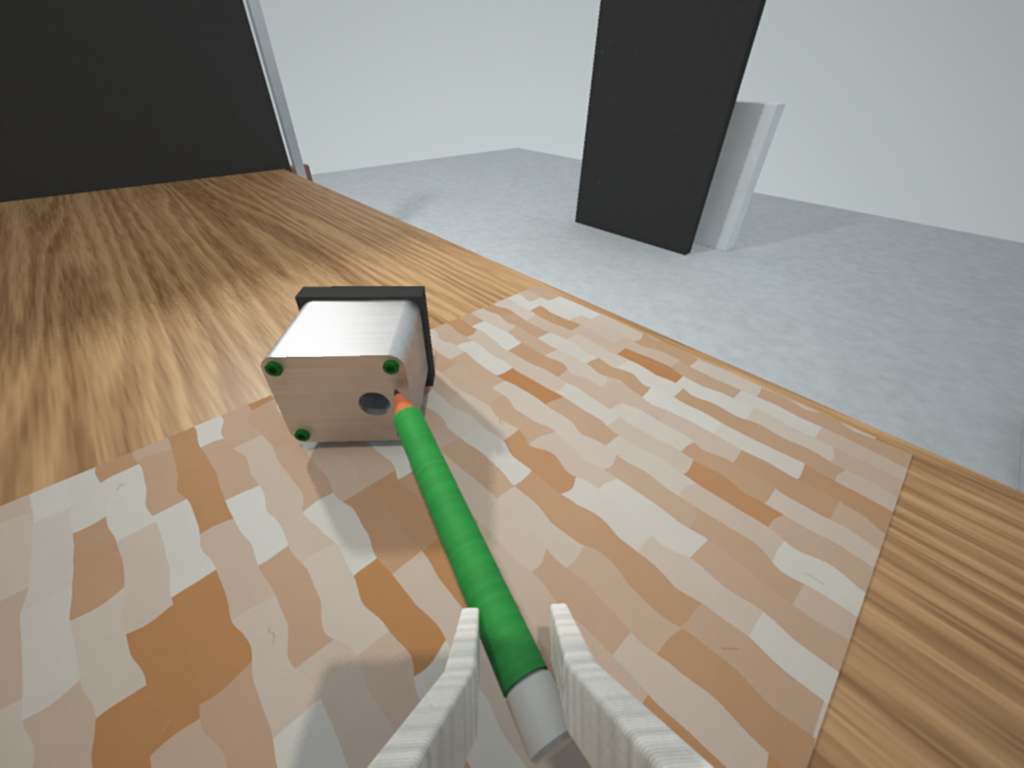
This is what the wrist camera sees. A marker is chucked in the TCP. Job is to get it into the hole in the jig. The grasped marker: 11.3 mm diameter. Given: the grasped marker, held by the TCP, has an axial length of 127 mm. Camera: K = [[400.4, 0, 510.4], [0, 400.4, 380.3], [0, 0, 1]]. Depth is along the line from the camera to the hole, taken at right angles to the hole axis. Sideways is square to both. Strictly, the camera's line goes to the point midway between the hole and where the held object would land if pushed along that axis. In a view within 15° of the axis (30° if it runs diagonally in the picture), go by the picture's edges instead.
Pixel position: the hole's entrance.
[374, 404]

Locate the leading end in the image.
[395, 390]

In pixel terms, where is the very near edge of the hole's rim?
[377, 393]

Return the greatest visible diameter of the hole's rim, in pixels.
33 px

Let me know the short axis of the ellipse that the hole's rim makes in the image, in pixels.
23 px

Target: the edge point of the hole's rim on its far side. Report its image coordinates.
[371, 414]

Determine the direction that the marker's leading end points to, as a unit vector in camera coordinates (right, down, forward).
[-0.46, -0.56, 0.69]

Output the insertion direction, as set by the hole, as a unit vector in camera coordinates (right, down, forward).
[-0.05, -0.62, 0.78]

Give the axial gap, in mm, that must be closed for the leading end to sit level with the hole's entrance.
1.4 mm

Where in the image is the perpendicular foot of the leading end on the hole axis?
[373, 406]

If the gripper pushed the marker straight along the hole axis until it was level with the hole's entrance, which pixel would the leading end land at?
[396, 388]

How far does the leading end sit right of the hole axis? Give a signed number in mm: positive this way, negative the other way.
6.6

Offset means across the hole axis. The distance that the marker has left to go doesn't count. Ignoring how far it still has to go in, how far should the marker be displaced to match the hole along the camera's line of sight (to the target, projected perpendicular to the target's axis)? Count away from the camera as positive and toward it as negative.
+12.0 mm

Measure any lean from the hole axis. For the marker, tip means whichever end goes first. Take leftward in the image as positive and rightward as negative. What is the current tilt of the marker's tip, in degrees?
22°

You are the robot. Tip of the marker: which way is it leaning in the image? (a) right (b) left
b
